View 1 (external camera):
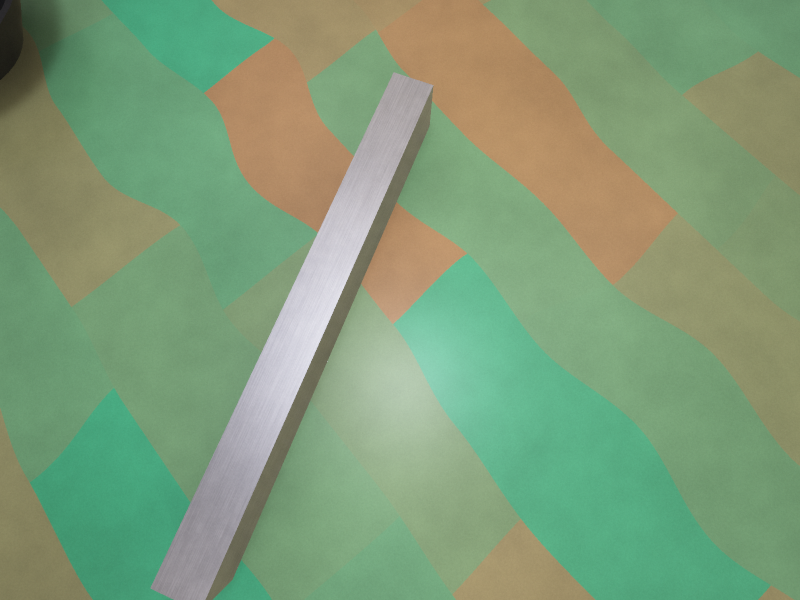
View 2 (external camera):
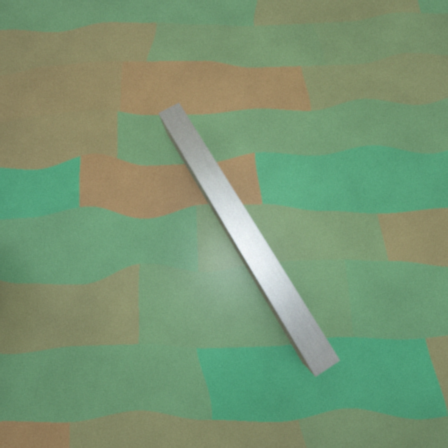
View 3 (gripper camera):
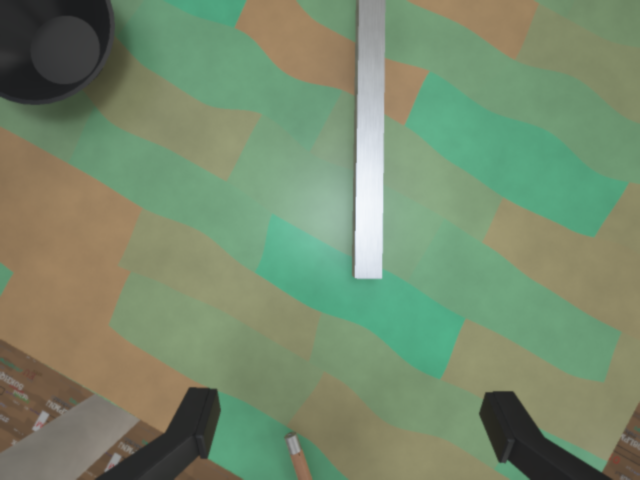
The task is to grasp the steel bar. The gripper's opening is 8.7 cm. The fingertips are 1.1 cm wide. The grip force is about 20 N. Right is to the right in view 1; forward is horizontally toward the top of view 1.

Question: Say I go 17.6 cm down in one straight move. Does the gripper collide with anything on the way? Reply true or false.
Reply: false
